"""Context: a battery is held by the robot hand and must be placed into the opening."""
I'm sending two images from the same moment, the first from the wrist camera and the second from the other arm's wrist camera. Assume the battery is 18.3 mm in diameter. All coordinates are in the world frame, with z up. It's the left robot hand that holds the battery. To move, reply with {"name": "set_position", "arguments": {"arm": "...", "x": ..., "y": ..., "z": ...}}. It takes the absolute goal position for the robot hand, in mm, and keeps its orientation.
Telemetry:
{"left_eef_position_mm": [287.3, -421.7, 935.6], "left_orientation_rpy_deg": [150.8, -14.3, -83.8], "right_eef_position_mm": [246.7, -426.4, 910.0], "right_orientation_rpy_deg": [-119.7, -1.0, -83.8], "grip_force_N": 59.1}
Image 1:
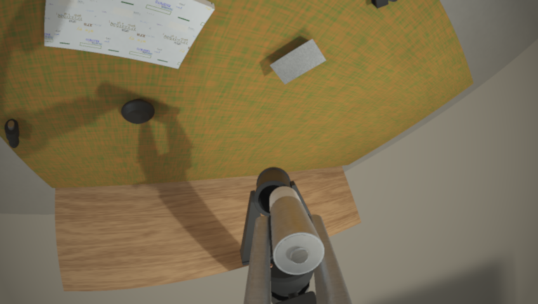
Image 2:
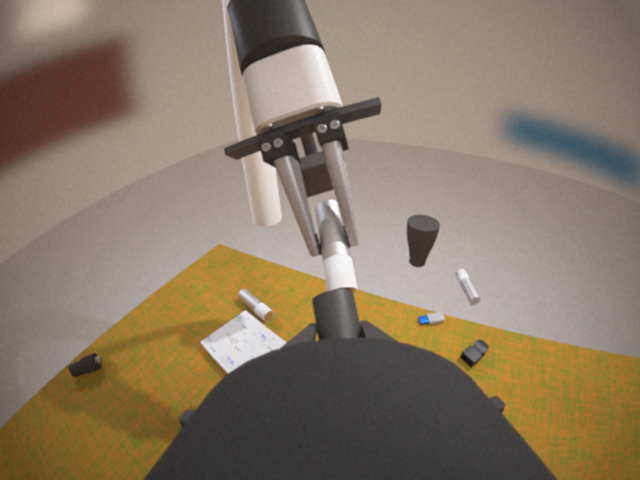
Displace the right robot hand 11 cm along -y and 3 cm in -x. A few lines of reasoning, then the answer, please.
Now at [246.7, -426.4, 910.0]
Move by [-30.0, -110.0, 0.0]
x: 246.7 - 30.0 = 216.7
y: -426.4 - 110.0 = -536.4
z: 910.0 + 0.0 = 910.0
So: {"name": "set_position", "arguments": {"arm": "right", "x": 216.7, "y": -536.4, "z": 910.0}}
